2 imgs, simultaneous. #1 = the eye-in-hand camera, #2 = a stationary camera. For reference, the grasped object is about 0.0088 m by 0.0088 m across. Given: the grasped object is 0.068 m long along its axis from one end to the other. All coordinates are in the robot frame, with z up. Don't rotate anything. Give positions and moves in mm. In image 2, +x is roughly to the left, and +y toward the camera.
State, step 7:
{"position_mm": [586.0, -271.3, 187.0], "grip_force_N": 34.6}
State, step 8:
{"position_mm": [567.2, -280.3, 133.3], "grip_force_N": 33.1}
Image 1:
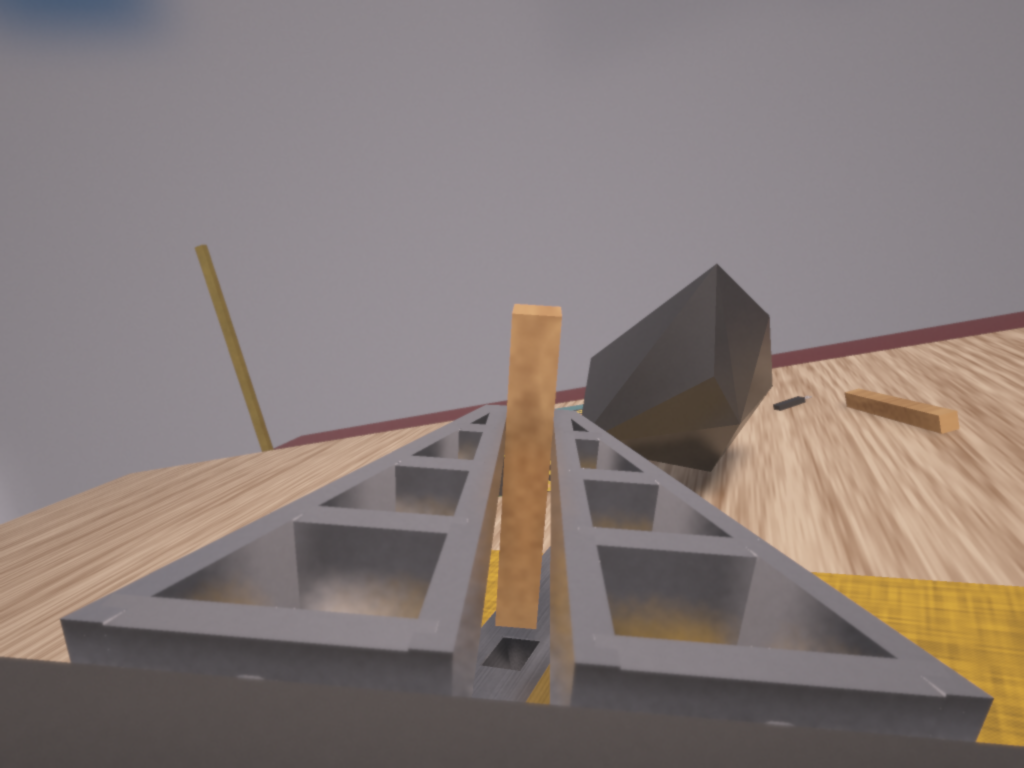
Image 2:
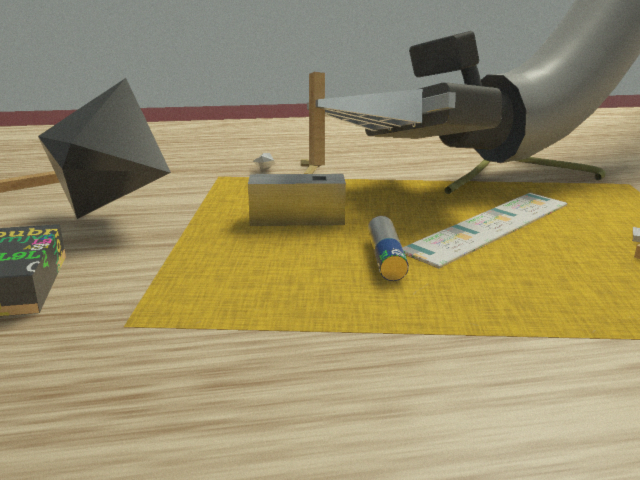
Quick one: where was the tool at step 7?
[586.0, -271.3, 187.0]

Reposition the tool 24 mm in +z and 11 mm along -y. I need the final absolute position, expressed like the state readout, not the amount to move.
[567.2, -291.3, 157.3]
